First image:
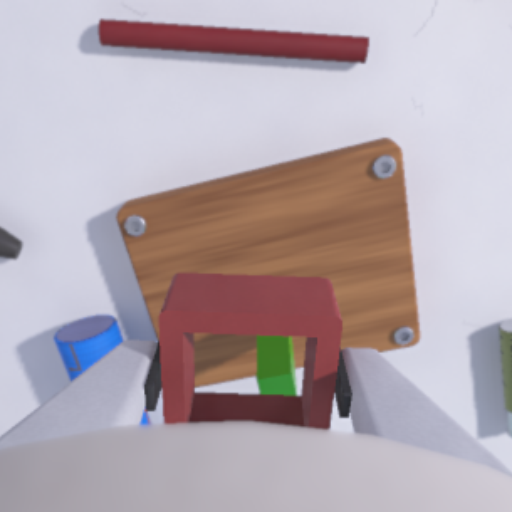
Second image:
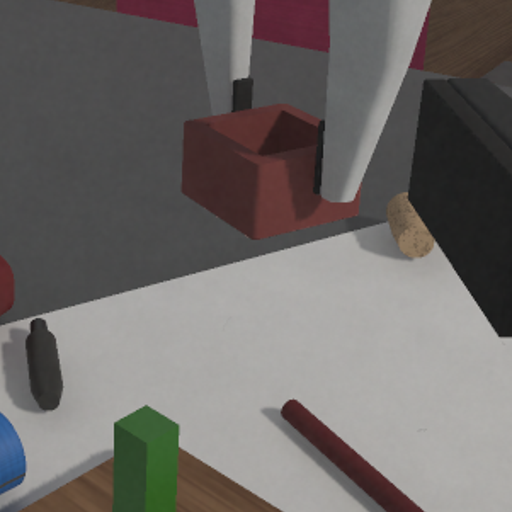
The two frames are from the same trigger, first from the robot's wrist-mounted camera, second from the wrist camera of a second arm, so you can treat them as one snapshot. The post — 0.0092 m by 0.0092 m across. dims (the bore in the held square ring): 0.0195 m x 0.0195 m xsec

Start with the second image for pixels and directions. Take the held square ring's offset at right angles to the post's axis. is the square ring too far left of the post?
no
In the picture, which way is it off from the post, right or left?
right
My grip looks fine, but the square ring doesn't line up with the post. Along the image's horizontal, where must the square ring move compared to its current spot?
To the left of it.
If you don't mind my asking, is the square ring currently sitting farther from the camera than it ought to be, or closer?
farther
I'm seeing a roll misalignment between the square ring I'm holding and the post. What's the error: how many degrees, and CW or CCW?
15° CW
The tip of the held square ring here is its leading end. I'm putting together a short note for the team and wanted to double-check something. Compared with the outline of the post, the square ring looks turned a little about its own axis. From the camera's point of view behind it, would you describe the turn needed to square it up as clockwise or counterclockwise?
Counterclockwise
